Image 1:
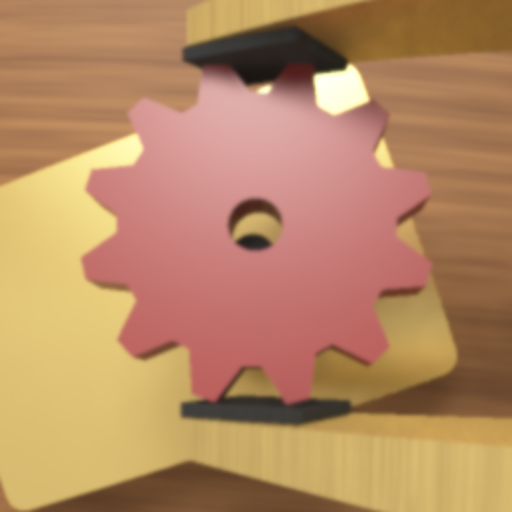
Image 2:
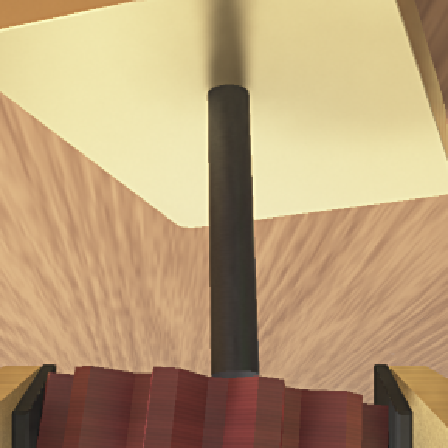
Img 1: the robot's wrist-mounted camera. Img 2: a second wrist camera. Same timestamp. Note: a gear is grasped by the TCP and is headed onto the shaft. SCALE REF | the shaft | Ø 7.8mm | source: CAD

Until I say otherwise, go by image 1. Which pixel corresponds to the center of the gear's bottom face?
(258, 238)
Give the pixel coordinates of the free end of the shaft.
(252, 257)
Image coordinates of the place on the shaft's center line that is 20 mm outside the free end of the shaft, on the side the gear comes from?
(246, 249)
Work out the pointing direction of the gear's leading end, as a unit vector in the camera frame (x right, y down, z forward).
[0.11, 0.08, 0.99]
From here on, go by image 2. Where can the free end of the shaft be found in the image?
(235, 375)
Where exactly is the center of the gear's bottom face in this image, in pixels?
(217, 395)
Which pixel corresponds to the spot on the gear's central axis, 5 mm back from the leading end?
(214, 430)
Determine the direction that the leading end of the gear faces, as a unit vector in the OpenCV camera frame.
[0.09, -0.89, 0.45]
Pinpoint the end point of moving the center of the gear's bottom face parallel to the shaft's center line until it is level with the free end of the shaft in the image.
(217, 374)
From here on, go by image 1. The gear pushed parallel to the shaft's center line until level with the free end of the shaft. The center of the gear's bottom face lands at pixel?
(259, 239)
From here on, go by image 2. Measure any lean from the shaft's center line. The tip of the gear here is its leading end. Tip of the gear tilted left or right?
Right
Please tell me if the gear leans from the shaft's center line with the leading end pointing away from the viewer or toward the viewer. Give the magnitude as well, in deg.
1° toward
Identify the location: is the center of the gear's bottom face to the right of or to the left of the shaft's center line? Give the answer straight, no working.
left
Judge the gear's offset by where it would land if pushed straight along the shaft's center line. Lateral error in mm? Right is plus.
-2.8 mm
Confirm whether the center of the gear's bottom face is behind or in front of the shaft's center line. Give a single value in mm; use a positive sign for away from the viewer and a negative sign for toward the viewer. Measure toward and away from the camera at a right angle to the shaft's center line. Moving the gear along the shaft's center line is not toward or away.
-1.0
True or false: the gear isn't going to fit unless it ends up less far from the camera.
False
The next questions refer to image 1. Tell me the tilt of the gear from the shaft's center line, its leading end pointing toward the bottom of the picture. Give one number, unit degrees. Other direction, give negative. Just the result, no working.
7
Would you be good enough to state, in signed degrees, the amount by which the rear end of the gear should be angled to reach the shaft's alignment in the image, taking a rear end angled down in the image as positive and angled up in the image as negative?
+7°
